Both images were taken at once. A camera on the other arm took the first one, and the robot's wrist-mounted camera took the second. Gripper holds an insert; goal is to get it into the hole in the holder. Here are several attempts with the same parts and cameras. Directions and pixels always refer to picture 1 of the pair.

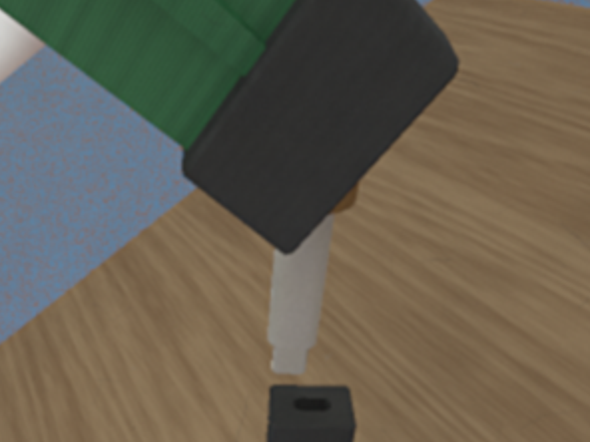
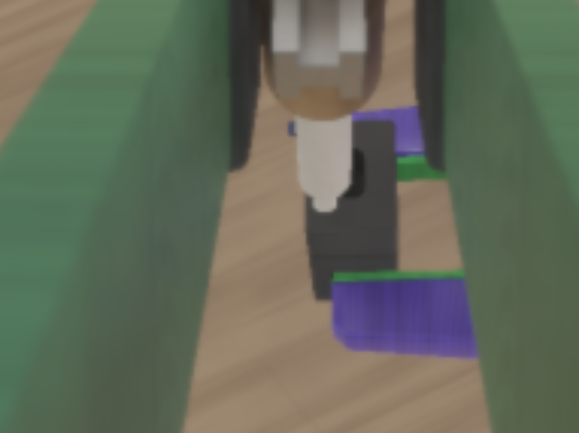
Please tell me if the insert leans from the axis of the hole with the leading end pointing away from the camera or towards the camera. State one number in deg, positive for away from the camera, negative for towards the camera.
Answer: 1.7
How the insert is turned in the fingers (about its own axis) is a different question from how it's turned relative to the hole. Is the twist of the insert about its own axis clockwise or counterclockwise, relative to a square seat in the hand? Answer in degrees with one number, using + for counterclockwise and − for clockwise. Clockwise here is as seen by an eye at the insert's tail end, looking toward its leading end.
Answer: 0.0
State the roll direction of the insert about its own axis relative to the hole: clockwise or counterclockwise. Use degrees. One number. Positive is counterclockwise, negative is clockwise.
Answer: 0.0
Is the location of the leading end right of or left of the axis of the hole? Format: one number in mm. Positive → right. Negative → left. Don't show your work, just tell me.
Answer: -4
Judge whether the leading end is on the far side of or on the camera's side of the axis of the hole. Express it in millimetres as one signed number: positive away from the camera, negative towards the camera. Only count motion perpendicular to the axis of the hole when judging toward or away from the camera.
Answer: 2
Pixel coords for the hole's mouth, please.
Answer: (312, 404)

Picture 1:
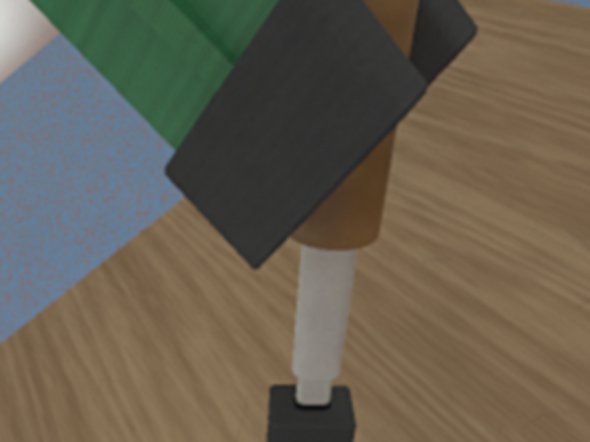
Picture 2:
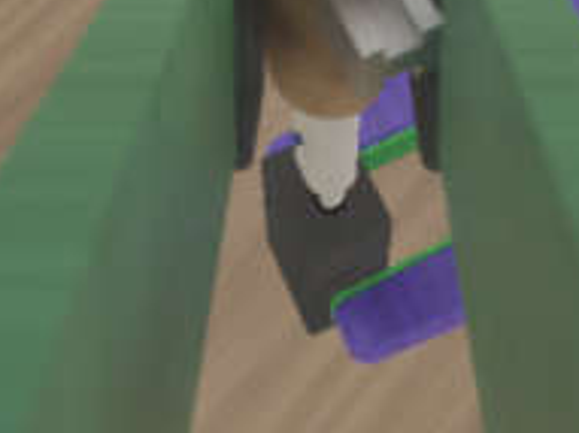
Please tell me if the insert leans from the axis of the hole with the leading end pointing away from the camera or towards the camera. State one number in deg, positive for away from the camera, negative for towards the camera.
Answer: 0.2
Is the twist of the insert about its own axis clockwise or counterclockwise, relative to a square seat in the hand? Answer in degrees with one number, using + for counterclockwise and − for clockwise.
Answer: 25.9
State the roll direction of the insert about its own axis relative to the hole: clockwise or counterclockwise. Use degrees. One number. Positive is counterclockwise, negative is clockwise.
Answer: 0.0
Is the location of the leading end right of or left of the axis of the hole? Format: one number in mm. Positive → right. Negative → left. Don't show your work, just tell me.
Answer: 0
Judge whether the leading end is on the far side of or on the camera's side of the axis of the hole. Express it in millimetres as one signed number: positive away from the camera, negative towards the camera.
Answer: 0
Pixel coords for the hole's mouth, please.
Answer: (312, 404)
